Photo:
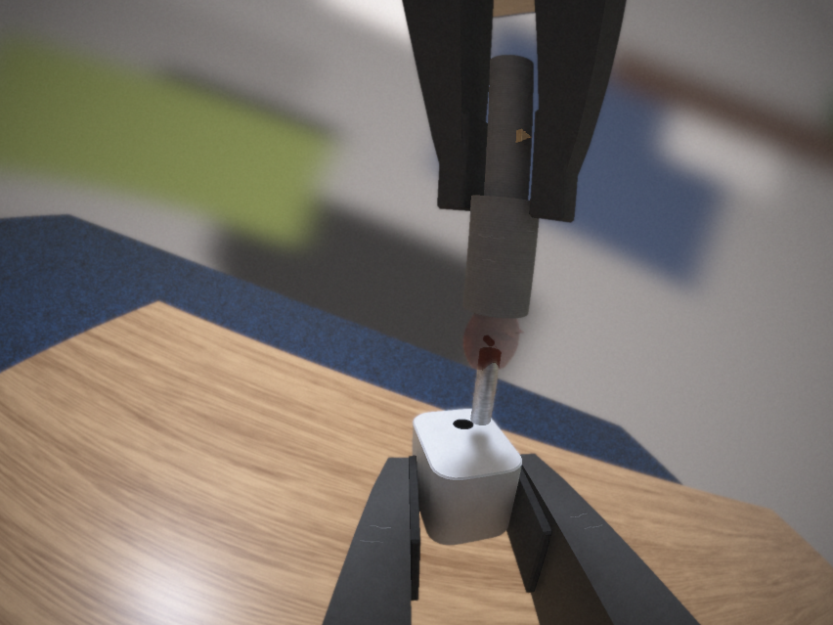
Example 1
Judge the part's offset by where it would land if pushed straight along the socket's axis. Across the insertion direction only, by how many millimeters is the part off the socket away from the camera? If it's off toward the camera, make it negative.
-2.5 mm
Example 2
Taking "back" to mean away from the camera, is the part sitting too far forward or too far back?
too far forward
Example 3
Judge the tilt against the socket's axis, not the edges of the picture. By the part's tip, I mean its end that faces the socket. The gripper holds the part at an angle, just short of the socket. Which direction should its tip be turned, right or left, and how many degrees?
Right, 2 degrees
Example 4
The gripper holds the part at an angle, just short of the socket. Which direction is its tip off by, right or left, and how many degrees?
Left, 2 degrees
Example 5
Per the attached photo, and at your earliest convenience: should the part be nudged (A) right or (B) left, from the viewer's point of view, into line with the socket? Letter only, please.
B
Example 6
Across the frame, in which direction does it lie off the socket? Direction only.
right
